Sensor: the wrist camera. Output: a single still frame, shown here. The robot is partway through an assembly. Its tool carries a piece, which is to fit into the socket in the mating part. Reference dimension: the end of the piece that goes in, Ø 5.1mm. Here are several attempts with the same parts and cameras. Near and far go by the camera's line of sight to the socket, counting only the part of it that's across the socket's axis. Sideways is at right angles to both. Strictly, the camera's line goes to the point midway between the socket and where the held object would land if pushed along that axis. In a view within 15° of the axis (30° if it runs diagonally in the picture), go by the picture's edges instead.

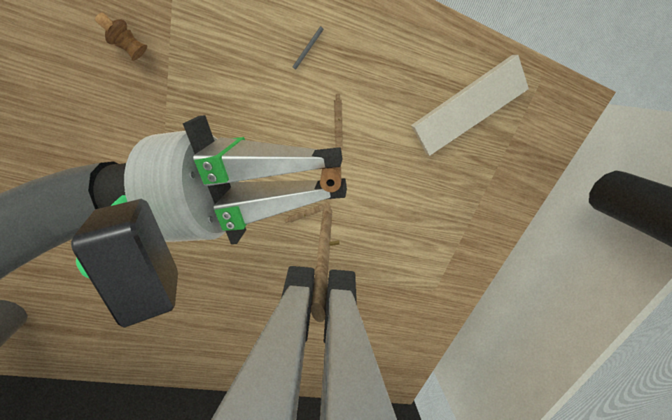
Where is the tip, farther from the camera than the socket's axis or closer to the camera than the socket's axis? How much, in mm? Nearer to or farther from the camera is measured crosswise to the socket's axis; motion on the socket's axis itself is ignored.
Closer, 1.3 mm
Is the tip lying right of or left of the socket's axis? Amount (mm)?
Left, 0.2 mm
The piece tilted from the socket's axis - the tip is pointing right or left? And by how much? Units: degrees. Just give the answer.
0°
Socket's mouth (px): (330, 182)

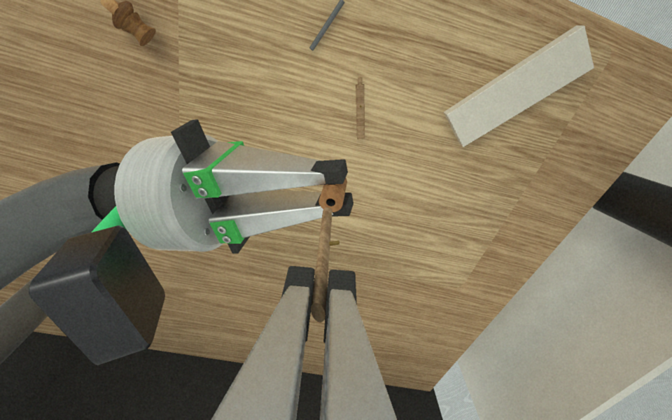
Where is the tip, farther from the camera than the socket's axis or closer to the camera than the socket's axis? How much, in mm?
Closer, 1.9 mm
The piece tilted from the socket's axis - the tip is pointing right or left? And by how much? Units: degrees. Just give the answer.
Left, 5°
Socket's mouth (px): (330, 202)

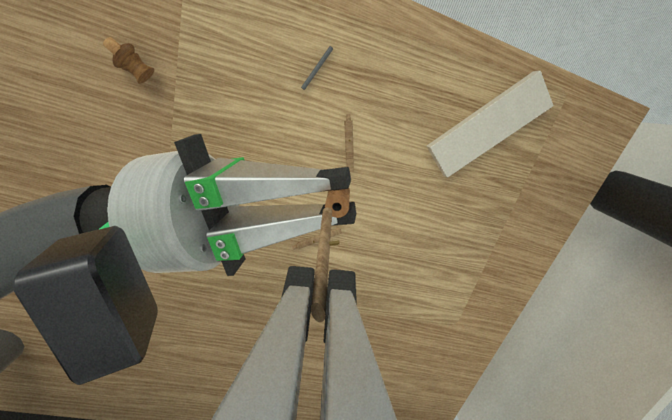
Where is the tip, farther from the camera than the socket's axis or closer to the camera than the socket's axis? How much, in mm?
Closer, 1.1 mm
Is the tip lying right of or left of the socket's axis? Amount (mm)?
Left, 4.6 mm
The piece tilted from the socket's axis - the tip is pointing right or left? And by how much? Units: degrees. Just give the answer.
Left, 3°
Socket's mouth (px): (336, 206)

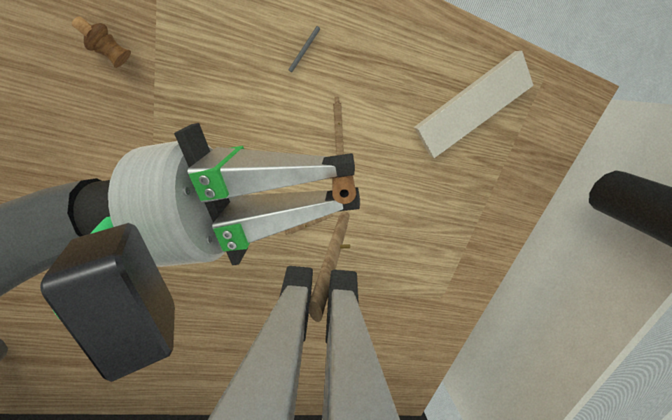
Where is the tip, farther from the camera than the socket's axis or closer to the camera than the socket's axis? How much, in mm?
Farther, 4.6 mm
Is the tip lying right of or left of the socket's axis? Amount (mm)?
Left, 0.7 mm
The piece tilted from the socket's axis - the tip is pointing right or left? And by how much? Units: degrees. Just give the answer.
Right, 11°
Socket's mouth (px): (344, 193)

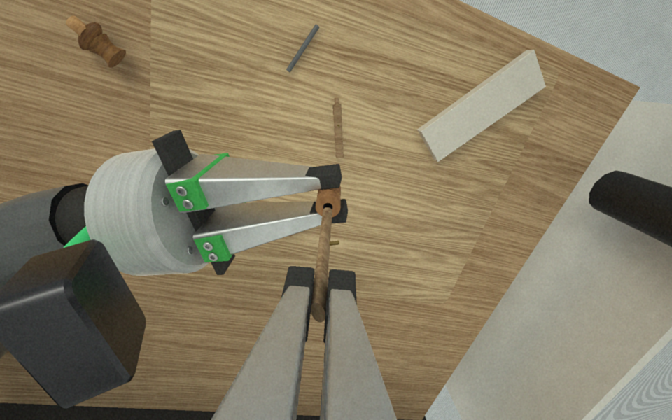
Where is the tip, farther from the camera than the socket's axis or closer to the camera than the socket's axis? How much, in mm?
0.0 mm
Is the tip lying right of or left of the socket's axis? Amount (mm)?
0.0 mm
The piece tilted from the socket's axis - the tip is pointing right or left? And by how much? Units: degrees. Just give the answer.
0°
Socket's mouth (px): (327, 207)

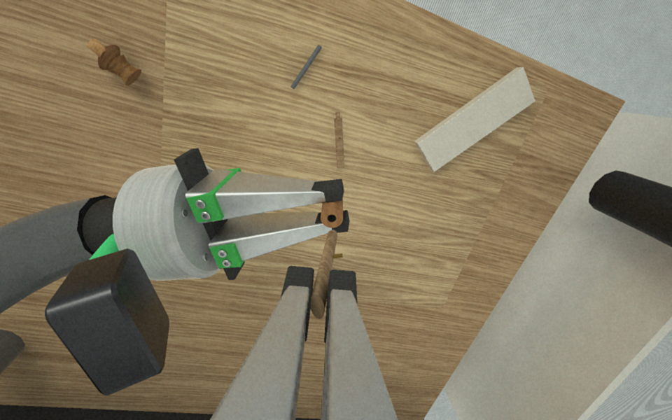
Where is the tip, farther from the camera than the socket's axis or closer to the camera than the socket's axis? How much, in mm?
Closer, 1.4 mm
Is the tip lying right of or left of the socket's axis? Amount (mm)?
Right, 1.2 mm
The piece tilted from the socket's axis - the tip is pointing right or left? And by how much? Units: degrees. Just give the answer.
Right, 3°
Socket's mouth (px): (331, 218)

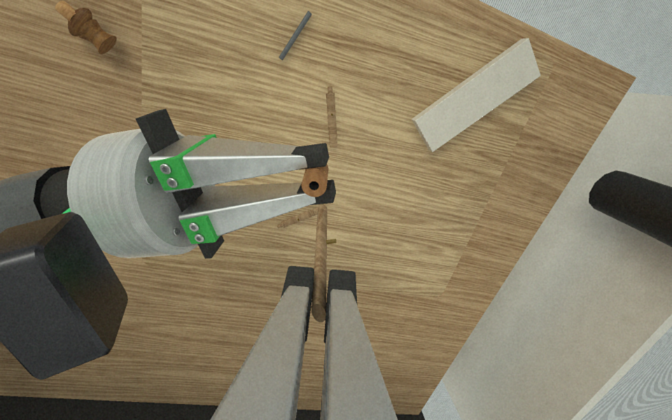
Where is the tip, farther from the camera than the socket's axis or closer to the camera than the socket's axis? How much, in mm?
Farther, 8.4 mm
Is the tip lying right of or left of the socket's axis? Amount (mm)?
Right, 6.4 mm
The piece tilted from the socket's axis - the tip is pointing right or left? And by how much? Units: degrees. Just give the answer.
Left, 3°
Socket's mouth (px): (314, 185)

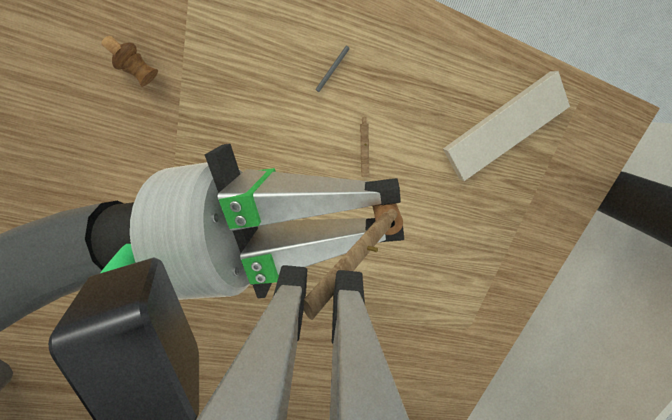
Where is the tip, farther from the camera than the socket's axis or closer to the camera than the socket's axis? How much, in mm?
Closer, 5.8 mm
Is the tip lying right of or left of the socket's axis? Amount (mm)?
Right, 3.0 mm
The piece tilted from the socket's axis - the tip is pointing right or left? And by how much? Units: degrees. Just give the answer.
Right, 35°
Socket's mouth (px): (389, 223)
